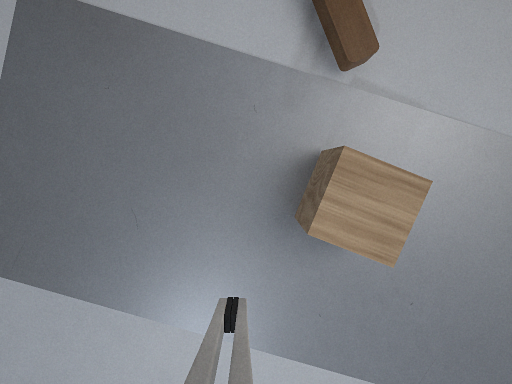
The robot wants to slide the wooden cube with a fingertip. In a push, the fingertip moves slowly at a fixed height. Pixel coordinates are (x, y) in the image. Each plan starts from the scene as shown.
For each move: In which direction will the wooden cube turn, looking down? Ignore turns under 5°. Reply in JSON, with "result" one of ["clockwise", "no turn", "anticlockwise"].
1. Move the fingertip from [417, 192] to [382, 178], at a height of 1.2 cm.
{"result": "anticlockwise"}
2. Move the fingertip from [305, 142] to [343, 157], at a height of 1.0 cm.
{"result": "clockwise"}
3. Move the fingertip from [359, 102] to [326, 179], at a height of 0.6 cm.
{"result": "anticlockwise"}
